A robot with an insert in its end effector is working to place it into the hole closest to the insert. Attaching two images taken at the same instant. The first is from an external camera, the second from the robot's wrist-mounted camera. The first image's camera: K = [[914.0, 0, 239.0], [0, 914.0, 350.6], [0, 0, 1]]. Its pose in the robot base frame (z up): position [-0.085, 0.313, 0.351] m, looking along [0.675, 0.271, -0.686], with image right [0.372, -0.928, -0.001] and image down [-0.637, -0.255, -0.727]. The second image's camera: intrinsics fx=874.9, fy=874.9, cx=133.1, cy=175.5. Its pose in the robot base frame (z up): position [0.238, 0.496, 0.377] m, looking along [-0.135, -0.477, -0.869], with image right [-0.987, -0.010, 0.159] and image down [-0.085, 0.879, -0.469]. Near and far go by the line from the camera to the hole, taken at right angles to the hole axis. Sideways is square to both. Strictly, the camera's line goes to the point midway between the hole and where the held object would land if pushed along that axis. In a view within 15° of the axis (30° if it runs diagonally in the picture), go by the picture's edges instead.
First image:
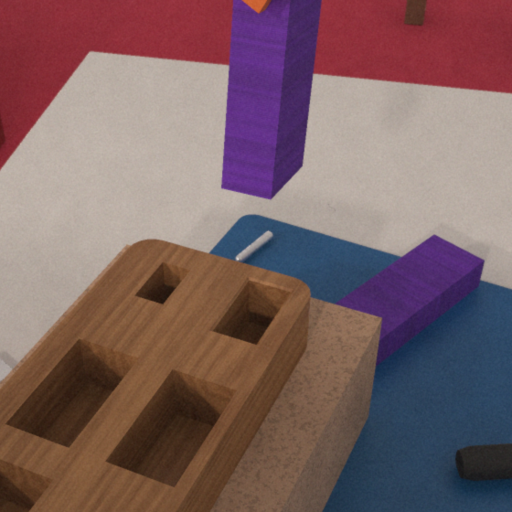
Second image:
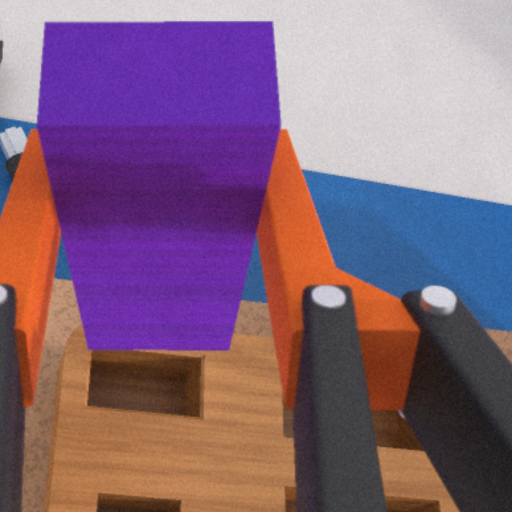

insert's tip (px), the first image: (263, 177)
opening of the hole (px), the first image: (252, 309)
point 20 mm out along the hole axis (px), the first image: (253, 272)
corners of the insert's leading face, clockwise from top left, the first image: (221, 188), (256, 156), (302, 166), (270, 199)
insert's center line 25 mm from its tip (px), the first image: (269, 113)
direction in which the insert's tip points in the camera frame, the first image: [-0.07, 0.83, 0.55]
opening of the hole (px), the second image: (146, 380)
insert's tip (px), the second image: (158, 314)
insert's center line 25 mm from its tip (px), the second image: (158, 278)
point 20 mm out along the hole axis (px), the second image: (157, 363)
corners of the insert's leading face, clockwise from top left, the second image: (91, 279), (226, 280), (229, 350), (88, 349)
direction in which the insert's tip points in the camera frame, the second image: [0.03, 0.48, 0.88]
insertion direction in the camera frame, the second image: [-0.16, 0.47, 0.87]
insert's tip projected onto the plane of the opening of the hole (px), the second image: (123, 376)
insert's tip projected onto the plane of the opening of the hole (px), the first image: (260, 299)

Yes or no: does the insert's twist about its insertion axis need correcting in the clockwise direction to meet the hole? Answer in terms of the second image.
Yes

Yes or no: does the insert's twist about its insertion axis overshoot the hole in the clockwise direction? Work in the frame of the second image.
No

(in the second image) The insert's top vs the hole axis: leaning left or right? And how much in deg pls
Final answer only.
9° left

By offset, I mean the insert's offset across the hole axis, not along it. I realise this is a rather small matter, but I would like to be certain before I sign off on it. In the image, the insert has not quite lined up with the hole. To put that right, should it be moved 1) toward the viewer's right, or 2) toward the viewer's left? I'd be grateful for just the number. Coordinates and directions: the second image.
1

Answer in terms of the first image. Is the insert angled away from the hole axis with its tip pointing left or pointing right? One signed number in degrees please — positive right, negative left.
-4
